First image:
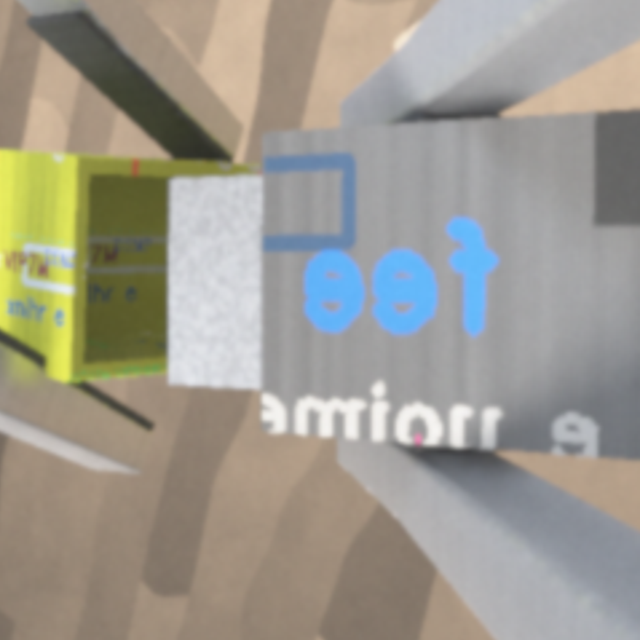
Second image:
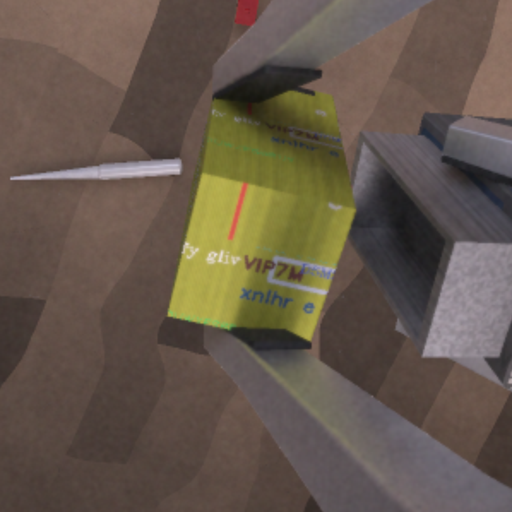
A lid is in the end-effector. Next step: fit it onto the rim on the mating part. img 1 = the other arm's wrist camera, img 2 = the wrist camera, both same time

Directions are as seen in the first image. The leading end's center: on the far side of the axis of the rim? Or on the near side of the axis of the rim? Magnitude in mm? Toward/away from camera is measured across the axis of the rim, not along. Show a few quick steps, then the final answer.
The first image: leading end at (241, 266), rim at (293, 282)
The second image: leading end at (322, 207), rim at (388, 232)
Let g be the gap along the axis, d the offset away from the first image's camera, and s the offset downward in the first image
s ≈ -2.1 mm
In the first image it looks 7.1 mm out along the axis: 0.83 g - 0.56 d = 7.1
In the second image it looks 12.6 mm out along the axis: 0.92 g + 0.35 d + 0.18 s = 12.6
Solving: g = 12.1 mm, d = 5.3 mm
=> far side, 5.3 mm
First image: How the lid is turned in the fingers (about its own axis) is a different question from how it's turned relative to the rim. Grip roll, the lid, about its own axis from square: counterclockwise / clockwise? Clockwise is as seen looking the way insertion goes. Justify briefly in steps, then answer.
Across its leading end, its midline runs from (236, 366) to (246, 164)
Square in the fingers, that would run from (201, 358) to (280, 177)
So it's rolled about 27° clockwise
=> clockwise
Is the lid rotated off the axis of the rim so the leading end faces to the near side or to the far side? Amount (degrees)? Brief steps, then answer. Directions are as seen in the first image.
Leading end at (241, 266)
20 mm back along its center line: (150, 253)
If it were straight, that would be at (128, 266)
The difference has a component of 19.5 px to the far side
At about 4.6 px/mm, that's 19.5 / 4.6 = 4.2 mm
Its back end leans asin(4.2 / 20) = 12° that way, so its leading end points to the near side
=> near side, 12 degrees
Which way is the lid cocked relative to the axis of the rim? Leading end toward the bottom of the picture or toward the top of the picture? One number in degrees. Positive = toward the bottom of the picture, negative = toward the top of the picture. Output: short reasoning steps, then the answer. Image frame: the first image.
Leading end at (241, 266)
20 mm back along its center line: (150, 253)
If it were straight, that would be at (128, 266)
The difference has a component of 13.4 px toward the top of the picture
At about 6.95 px/mm, that's 13.4 / 6.95 = 1.9 mm
Its back end leans asin(1.9 / 20) = 5° that way, so its leading end points toward the bottom of the picture
=> 5
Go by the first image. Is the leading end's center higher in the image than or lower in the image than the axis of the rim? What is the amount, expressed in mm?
higher, 2.1 mm
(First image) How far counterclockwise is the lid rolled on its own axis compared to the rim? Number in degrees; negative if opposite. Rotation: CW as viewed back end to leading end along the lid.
-2
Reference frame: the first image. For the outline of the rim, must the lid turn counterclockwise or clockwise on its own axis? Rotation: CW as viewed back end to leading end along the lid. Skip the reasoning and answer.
counterclockwise
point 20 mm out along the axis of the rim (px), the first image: (170, 281)
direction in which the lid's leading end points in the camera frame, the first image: [0.73, 0.13, -0.67]
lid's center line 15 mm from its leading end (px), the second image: (247, 190)
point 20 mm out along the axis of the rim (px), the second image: (288, 228)
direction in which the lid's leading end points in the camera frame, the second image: [0.97, 0.22, 0.10]
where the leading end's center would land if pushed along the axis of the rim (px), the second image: (381, 210)
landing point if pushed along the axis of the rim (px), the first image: (316, 266)
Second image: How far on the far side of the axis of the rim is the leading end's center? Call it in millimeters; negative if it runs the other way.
3.8
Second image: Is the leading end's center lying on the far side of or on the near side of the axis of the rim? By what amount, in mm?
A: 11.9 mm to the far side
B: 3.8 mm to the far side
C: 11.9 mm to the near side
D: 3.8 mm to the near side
B
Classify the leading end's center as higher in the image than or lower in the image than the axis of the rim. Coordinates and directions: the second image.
higher
